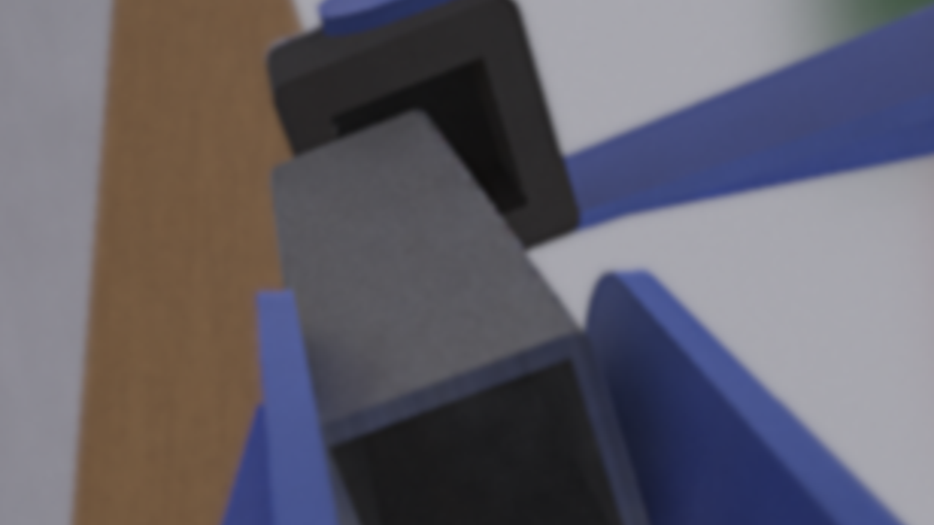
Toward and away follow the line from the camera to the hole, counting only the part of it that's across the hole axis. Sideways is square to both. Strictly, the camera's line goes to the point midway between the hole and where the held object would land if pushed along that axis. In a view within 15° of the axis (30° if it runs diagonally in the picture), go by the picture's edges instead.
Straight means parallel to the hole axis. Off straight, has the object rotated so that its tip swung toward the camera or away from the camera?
Away from the camera

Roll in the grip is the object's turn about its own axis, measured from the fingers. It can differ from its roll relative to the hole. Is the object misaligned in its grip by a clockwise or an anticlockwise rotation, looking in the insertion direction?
Anticlockwise

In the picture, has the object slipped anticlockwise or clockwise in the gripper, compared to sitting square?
anticlockwise

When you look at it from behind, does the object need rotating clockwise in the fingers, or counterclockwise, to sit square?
clockwise

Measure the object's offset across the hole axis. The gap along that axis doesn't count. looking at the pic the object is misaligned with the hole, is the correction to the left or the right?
to the right

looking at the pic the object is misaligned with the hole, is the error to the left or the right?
to the left

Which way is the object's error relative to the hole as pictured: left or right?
Left
